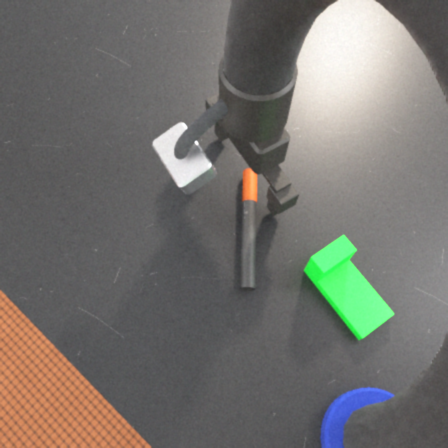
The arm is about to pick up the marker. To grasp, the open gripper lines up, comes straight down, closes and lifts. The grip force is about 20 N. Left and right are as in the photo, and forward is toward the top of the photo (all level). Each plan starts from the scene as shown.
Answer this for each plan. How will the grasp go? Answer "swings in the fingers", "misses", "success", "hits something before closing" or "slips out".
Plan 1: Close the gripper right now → slips out
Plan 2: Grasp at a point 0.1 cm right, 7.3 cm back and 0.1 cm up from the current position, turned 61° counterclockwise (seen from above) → success
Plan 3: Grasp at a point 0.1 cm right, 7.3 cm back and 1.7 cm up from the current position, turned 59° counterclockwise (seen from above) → misses
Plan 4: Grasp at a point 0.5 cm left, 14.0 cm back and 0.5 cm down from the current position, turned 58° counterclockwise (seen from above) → hits something before closing
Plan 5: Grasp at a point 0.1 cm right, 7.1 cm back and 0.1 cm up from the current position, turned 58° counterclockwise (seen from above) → success
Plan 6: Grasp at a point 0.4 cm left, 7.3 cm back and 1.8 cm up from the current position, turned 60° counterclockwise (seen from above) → misses
